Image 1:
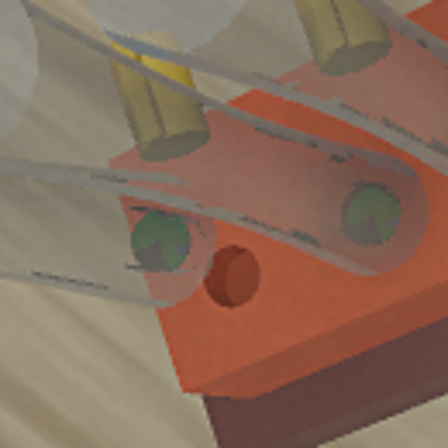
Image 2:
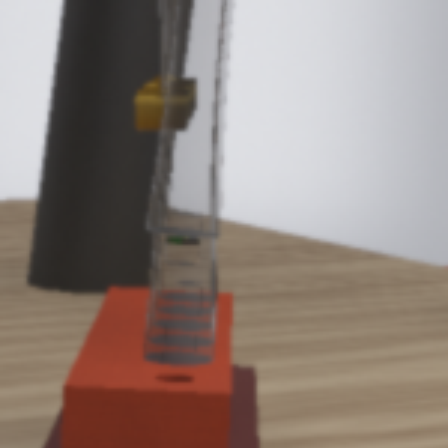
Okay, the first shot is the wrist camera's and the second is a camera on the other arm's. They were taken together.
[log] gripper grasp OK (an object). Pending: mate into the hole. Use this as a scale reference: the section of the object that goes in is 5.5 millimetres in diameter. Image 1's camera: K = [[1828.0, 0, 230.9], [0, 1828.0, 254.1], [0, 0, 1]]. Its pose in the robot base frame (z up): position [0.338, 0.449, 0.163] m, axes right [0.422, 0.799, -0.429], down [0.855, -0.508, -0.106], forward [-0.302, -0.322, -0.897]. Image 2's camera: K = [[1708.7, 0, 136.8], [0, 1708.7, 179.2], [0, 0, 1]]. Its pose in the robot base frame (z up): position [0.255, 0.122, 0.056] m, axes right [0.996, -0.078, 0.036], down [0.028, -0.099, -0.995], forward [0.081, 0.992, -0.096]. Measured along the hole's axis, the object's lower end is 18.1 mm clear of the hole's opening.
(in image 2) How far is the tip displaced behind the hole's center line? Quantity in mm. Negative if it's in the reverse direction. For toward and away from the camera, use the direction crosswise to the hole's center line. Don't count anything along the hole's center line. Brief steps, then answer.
Image 2: tip at (180, 263), hole at (174, 378)
Image 1: tip at (178, 244), hole at (231, 276)
Let g be the gap along the axis, d the offset away from image 2's camera, and s the offset to the right in image 2
s ≈ 0.2 mm
In image 2 it looks 18.4 mm out along the axis: 0.98 g + 0.21 d = 18.4
In image 1 it looks 5.4 mm out along the axis: 0.44 g - 0.73 d - 0.52 s = 5.4
Solving: g = 18.1 mm, d = 3.3 mm
Answer: +3.3
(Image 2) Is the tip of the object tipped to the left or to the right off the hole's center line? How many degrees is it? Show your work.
Tip at (180, 263)
30 mm back along its center line: (198, 77)
If it were straight, that would be at (187, 76)
The difference has a component of 10.9 px to the right
At about 6.29 px/mm, that's 10.9 / 6.29 = 1.7 mm
Its rear end leans asin(1.7 / 30) = 3° that way, so its tip points to the left
Answer: 3° left
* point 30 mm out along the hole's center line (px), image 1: (81, 243)
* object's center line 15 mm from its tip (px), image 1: (102, 232)
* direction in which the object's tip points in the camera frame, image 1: [0.40, 0.06, 0.92]
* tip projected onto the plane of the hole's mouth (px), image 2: (176, 374)
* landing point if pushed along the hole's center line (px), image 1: (260, 264)
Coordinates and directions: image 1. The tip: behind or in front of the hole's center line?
in front
